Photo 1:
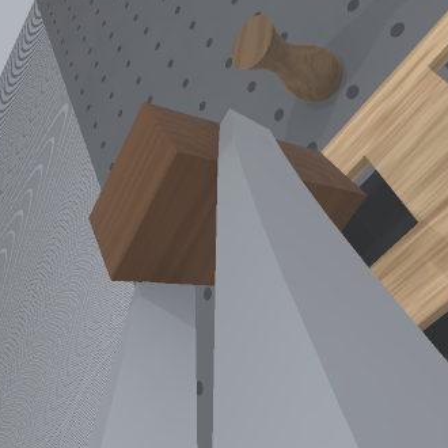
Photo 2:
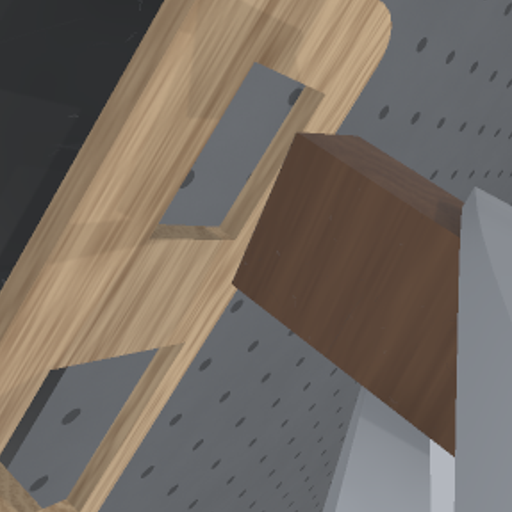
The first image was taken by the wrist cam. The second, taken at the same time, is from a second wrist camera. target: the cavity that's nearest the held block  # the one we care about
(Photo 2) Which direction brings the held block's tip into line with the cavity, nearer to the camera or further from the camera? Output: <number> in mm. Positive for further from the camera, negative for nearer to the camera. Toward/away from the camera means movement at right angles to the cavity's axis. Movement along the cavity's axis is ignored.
-0.7
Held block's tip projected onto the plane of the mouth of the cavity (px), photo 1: (345, 228)
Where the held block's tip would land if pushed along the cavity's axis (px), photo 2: (242, 165)
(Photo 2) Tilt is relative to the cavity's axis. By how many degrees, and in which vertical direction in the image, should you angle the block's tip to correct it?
3° up
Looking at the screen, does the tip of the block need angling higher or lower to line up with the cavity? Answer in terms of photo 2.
Higher
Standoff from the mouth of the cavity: 16.4 mm
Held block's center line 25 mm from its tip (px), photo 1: (250, 209)
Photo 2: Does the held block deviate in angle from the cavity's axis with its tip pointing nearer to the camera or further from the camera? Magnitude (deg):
Further, 3°
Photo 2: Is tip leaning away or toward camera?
away
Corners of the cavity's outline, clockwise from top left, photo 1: (364, 155), (418, 222), (322, 310), (284, 239)
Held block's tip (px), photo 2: (295, 206)
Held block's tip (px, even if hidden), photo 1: (311, 219)
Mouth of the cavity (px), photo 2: (243, 161)
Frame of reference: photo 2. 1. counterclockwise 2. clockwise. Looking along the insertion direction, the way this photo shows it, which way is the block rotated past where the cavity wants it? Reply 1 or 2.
1
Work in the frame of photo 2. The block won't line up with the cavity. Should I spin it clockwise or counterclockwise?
Spin it 9° clockwise.
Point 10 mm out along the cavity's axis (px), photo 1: (323, 226)
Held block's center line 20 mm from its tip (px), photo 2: (365, 255)
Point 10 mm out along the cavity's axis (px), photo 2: (275, 186)
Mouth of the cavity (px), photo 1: (343, 231)
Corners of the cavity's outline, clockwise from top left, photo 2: (254, 61), (325, 94), (235, 240), (149, 238)
